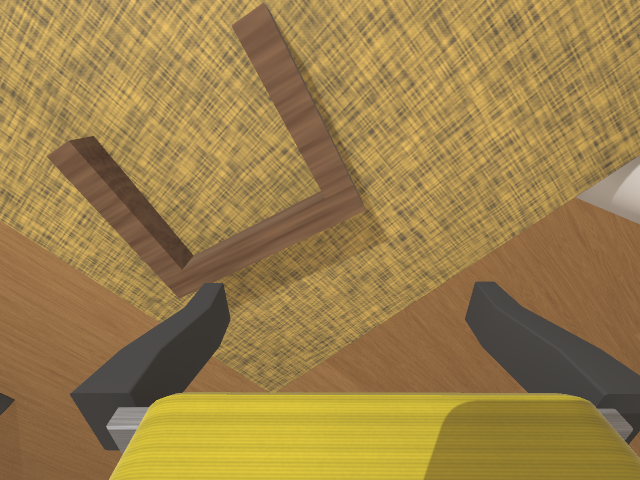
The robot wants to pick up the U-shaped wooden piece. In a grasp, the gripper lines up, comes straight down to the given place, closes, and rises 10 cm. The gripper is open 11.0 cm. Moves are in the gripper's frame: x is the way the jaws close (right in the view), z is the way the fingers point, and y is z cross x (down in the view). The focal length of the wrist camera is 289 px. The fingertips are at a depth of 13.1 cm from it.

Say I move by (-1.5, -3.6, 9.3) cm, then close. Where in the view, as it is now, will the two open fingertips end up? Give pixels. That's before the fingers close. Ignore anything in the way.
(237, 174) and (398, 172)

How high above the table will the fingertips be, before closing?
1.0 cm

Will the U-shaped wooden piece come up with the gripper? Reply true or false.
true

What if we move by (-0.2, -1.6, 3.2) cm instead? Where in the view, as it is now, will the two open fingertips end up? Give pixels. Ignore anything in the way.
(236, 238) and (444, 236)

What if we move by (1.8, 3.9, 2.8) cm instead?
(281, 324) and (465, 323)

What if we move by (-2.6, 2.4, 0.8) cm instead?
(190, 328) and (402, 328)

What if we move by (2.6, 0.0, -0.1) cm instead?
(284, 304) and (530, 303)

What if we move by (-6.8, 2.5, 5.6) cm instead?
(158, 278) and (321, 277)

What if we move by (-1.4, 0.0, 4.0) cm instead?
(224, 257) and (414, 256)

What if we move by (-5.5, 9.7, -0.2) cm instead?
(162, 431) and (343, 432)

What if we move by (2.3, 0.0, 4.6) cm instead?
(287, 252) and (473, 251)
